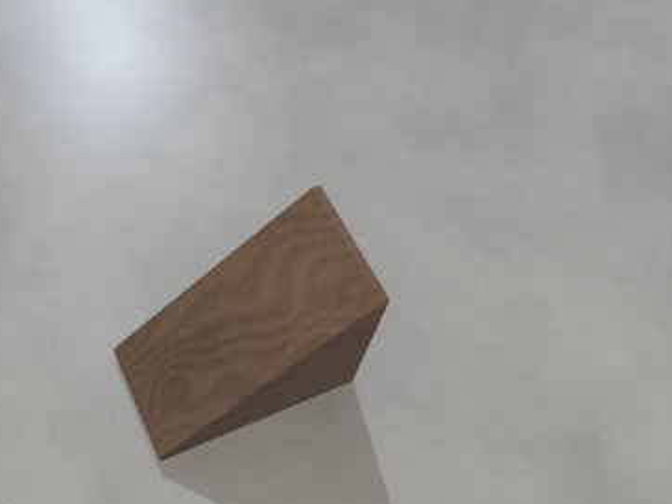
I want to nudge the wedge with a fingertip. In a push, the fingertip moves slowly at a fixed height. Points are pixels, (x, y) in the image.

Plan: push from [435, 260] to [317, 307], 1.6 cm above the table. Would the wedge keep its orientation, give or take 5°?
Yes
